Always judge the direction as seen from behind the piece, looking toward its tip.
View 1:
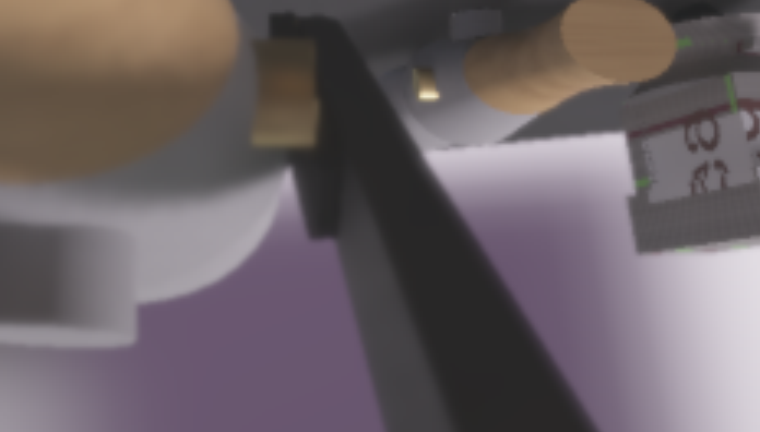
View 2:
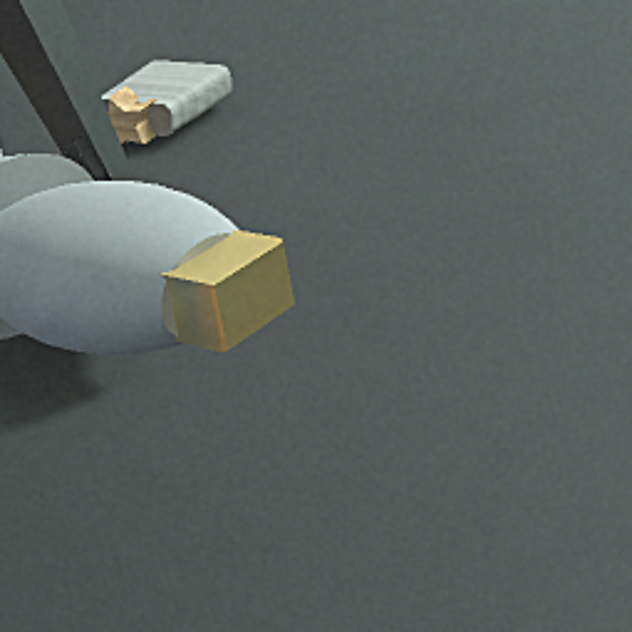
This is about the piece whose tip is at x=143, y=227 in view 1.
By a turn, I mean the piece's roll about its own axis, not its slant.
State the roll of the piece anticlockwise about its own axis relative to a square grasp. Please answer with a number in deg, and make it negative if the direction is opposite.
-5

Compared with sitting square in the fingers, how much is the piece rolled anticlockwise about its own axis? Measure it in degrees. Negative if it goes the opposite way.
-5
